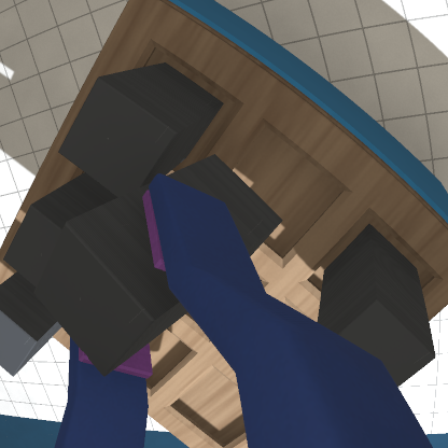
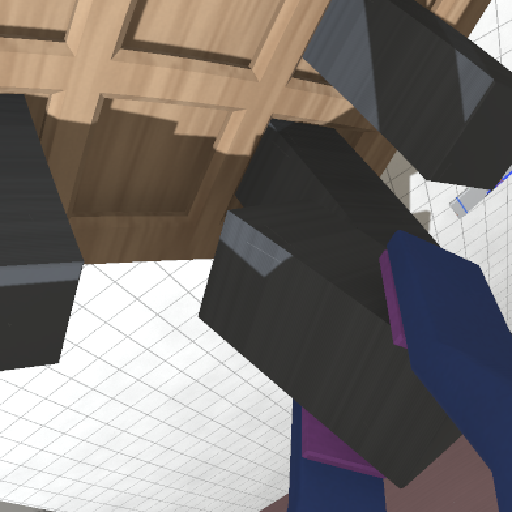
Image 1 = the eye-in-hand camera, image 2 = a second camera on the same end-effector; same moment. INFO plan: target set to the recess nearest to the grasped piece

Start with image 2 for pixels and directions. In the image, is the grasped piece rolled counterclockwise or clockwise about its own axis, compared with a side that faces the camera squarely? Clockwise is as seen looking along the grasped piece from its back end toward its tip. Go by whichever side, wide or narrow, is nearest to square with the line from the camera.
Counterclockwise
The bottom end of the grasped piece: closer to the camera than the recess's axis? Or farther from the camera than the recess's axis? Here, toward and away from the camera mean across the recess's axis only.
Farther
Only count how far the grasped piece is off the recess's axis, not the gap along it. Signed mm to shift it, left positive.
8 mm
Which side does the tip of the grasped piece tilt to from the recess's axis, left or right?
Left
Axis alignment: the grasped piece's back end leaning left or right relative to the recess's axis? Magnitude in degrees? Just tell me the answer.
17° right
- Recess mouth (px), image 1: (274, 196)
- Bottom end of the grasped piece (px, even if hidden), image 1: (225, 216)
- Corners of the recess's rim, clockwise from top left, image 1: (264, 127), (343, 192), (281, 261), (208, 201)
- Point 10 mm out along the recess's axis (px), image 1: (270, 207)
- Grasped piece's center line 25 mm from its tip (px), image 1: (168, 253)
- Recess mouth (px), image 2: (152, 167)
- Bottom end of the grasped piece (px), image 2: (253, 254)
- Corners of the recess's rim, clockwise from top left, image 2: (106, 102), (236, 115), (190, 220), (72, 221)
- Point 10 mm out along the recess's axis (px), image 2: (168, 194)
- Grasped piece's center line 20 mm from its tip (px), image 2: (328, 309)
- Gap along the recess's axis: 0.032 m
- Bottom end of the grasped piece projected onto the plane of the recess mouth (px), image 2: (193, 162)
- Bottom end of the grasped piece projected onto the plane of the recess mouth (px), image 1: (247, 182)
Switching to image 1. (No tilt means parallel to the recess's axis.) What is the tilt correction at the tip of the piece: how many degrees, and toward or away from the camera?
9° away from the camera
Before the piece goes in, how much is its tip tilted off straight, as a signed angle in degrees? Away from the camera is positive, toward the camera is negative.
-9°
